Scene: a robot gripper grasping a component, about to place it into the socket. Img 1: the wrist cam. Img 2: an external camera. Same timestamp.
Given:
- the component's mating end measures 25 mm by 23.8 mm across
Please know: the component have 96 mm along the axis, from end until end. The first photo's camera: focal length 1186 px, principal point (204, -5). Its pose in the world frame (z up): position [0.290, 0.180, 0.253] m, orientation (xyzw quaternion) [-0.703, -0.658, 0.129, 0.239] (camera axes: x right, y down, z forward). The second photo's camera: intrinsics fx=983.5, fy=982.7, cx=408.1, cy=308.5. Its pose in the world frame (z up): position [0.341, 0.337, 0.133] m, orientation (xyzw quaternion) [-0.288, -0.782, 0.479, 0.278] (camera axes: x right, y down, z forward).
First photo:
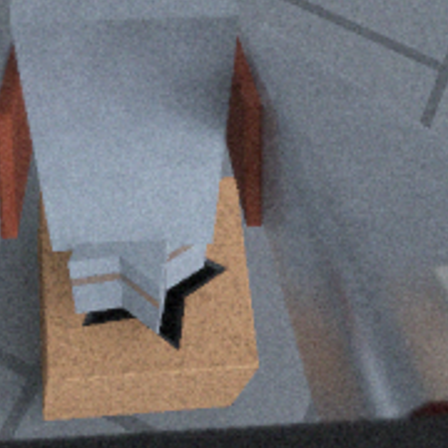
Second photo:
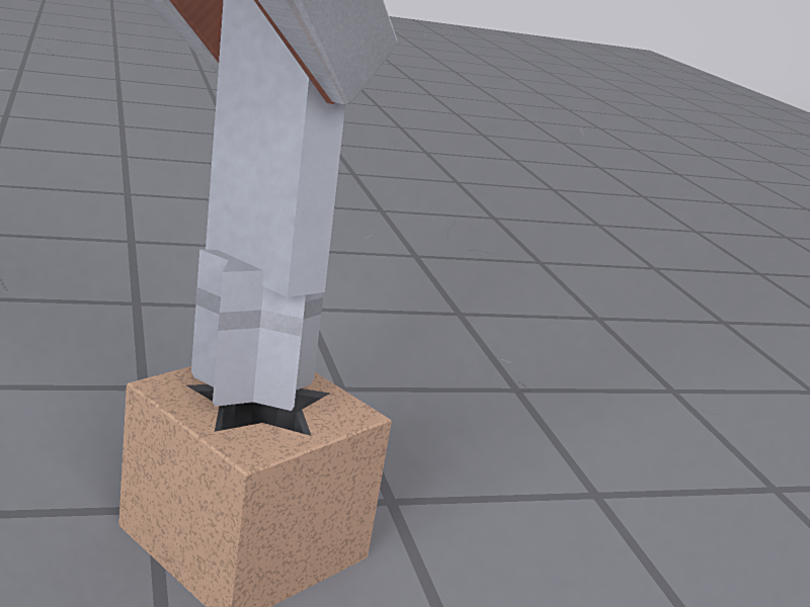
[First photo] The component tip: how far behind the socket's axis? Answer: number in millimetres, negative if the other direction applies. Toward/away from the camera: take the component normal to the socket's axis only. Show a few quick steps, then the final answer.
The first photo: bottom at (133, 271), socket at (146, 273)
The second photo: bottom at (252, 388), socket at (260, 400)
Let g be the gap along the axis, d the offset away from the first photo's camera, and s the offset to the right in the first photo
s ≈ -2.4 mm
In the first photo it looks -0.4 mm out along the axis: 0.31 g + 0.95 d + 0.02 s = -0.4
In the second photo it looks 2.4 mm out along the axis: 0.87 g + 0.18 d - 0.45 s = 2.4
Solving: g = 1.7 mm, d = -0.9 mm
Answer: -0.9
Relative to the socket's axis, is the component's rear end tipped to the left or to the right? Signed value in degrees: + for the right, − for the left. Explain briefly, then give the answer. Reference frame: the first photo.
Bottom at (133, 271)
50 mm back along its center line: (129, 155)
If it were straight, that would be at (161, 170)
The difference has a component of 34.3 px to the left
At about 6.64 px/mm, that's 34.3 / 6.64 = 5.2 mm
Its rear end leans asin(5.2 / 50) = 6° that way, so its bottom points to the right
Answer: -6
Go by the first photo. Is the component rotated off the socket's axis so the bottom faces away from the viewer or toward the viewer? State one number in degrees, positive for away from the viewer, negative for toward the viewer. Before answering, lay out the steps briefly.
If it were straight, the component would be seen about 18° from end-on
It's seen about 20° from end-on
Its rear end leans 20 - 18 = 2° away from the viewer, so its bottom points toward the viewer
Answer: -2
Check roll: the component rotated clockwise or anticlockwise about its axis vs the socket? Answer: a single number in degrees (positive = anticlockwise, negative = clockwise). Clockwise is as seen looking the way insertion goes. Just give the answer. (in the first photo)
-2
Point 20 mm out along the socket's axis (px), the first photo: (157, 238)
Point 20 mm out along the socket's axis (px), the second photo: (270, 310)
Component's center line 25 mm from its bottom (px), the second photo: (263, 269)
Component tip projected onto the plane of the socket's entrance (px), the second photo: (252, 395)
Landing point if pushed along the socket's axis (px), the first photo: (132, 274)
